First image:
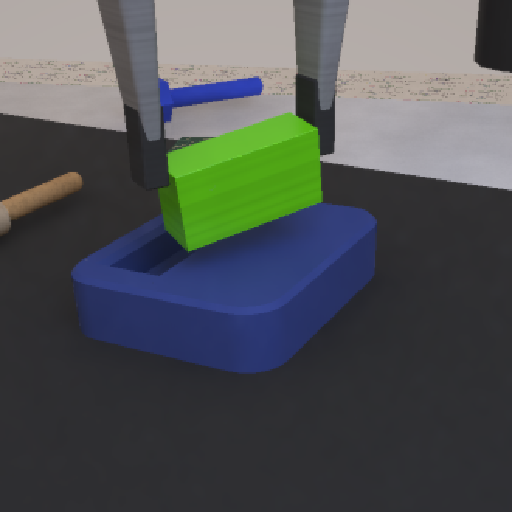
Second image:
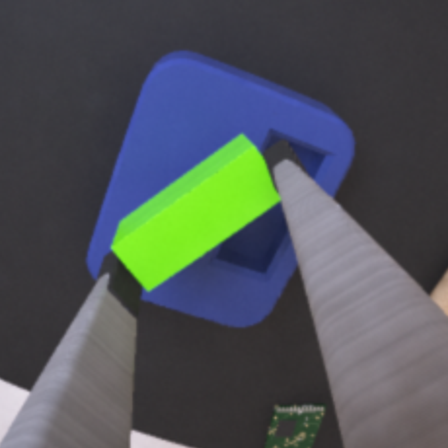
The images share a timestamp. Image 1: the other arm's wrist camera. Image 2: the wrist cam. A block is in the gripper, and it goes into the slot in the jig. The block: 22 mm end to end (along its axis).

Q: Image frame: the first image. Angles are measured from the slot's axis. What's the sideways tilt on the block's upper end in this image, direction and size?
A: Left, 5°
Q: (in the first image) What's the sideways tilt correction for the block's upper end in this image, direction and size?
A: Right, 5°
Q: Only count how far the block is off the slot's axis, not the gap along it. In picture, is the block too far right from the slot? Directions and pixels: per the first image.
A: Yes
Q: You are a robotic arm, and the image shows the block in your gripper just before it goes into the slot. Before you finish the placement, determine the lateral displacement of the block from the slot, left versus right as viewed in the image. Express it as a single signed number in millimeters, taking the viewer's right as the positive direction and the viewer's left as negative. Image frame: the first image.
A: +21.4 mm
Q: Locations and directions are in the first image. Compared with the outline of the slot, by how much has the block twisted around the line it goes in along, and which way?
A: Clockwise, 33°.
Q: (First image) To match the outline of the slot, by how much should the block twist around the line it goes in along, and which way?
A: Anticlockwise, 33°.
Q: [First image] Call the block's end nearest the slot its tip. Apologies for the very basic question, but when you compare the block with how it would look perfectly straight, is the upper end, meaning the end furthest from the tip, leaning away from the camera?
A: No
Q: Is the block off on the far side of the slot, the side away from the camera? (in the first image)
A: No
